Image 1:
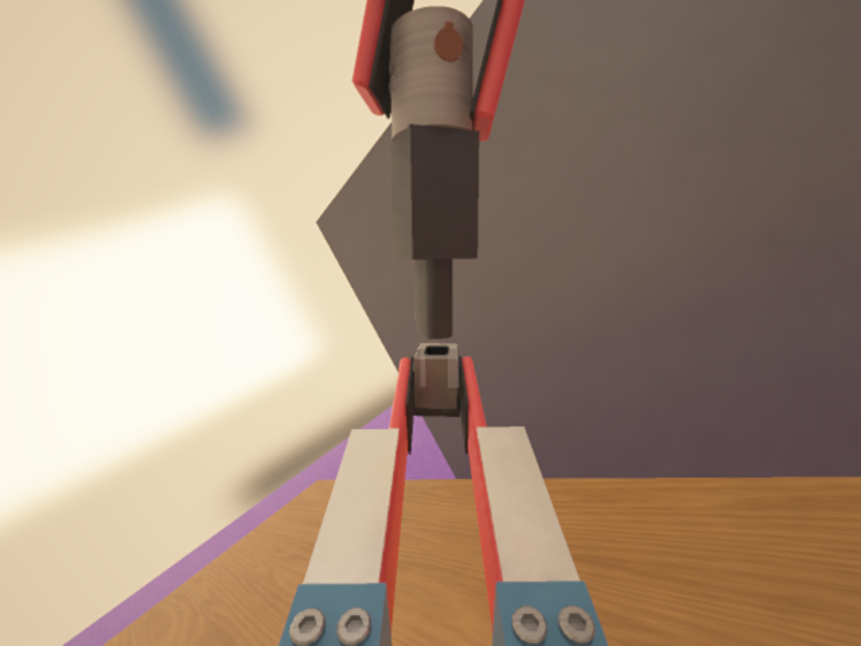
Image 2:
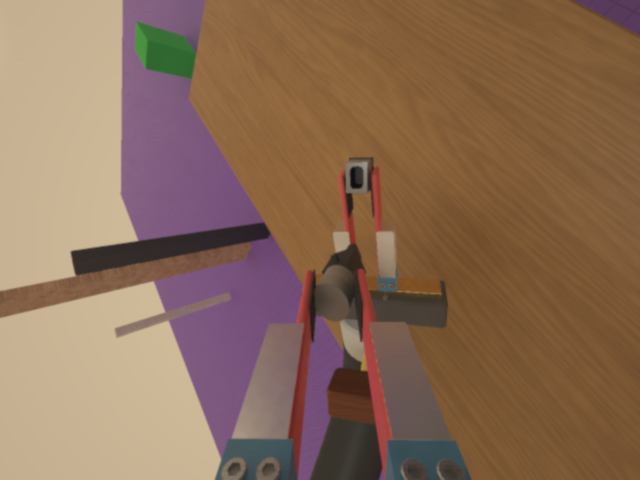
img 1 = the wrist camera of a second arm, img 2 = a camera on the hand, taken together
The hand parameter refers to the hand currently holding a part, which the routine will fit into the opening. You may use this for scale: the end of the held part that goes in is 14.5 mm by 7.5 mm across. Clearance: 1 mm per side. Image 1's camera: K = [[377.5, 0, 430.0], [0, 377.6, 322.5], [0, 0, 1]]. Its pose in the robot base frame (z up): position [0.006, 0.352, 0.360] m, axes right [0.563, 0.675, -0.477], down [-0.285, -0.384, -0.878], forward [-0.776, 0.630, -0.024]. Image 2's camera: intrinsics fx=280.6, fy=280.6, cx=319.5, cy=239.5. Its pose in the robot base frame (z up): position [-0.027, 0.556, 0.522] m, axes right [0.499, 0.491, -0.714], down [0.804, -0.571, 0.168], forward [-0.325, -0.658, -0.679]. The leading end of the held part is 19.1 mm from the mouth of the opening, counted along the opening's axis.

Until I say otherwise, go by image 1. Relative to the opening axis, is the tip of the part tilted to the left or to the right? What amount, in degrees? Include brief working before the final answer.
Tip at (433, 333)
50 mm back along its center line: (431, 145)
If it were straight, that would be at (431, 145)
The difference has a component of 0.0 px to the right
At about 3.85 px/mm, that's 0.0 / 3.85 = 0.0 mm
Its rear end leans asin(0.0 / 50) = 0° that way
Answer: 0°

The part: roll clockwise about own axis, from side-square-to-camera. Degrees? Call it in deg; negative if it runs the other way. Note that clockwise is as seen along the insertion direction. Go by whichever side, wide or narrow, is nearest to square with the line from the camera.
-19

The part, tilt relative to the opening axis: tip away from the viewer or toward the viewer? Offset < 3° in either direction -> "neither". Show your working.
If it were straight, the part would be seen about 78° from end-on
It's seen about 78° from end-on
Its rear end leans 78 - 78 = 0°
Answer: neither

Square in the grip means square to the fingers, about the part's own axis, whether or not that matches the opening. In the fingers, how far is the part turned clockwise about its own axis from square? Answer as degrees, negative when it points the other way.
-23

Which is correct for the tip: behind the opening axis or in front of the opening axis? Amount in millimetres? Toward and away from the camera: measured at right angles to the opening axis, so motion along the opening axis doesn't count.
54.7 mm in front

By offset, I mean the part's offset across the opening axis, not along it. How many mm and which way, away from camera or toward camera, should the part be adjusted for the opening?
54.7 mm away from the camera.

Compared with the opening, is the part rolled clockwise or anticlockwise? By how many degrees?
23° anticlockwise

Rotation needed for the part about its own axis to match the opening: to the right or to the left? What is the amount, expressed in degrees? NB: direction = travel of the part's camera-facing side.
23° left

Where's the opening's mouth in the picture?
(437, 349)

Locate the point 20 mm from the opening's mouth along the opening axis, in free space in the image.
(436, 304)

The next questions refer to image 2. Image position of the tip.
(355, 251)

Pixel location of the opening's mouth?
(356, 177)

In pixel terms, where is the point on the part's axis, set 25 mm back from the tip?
(348, 264)

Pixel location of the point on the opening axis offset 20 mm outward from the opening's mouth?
(351, 181)

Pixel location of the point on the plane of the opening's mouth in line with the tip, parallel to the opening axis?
(359, 243)

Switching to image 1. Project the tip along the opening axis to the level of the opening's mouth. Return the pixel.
(433, 397)

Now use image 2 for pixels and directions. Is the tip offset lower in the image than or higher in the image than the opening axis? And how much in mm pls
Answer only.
54.6 mm lower
